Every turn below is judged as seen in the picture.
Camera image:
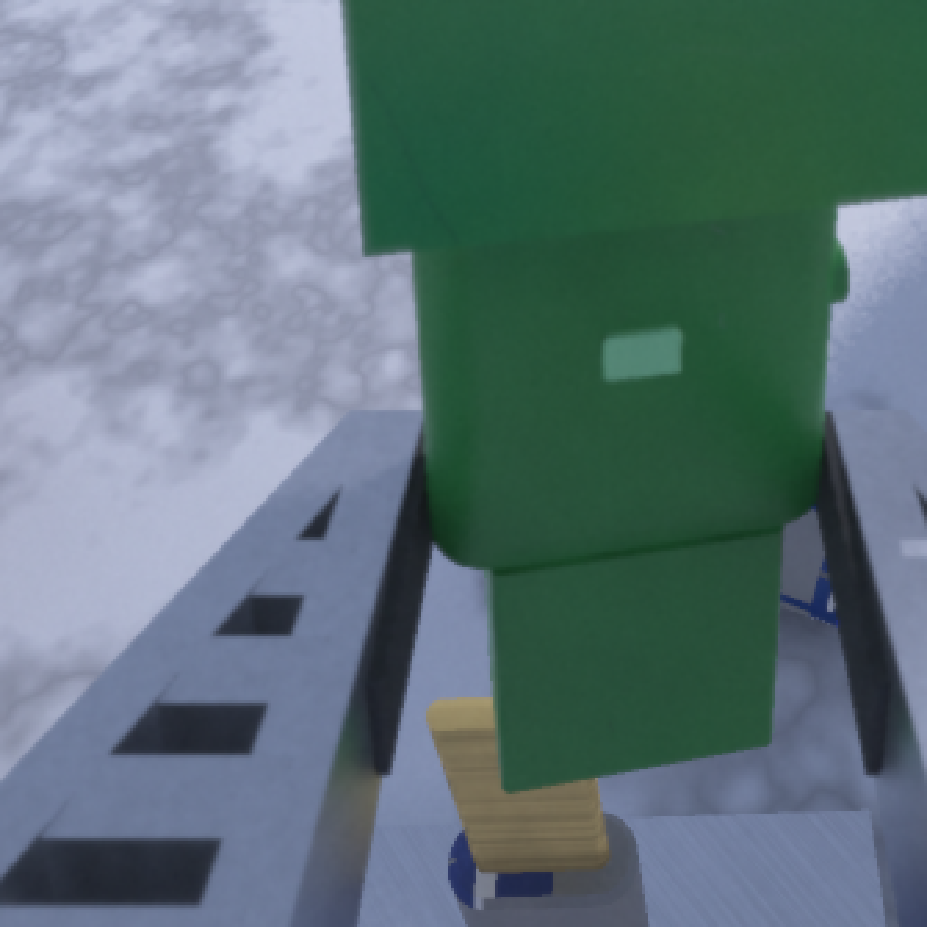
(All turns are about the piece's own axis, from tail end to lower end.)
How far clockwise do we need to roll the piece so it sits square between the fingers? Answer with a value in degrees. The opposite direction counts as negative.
11

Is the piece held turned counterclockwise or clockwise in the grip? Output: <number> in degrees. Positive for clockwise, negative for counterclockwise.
-11
